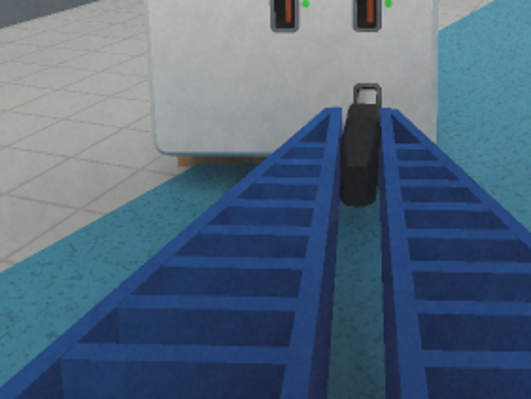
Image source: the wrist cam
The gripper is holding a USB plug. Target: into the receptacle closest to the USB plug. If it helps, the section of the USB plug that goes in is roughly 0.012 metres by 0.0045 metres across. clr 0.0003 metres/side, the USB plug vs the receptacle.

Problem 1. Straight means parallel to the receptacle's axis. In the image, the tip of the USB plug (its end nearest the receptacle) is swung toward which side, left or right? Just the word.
right

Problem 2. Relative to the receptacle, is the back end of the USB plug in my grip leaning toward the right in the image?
No
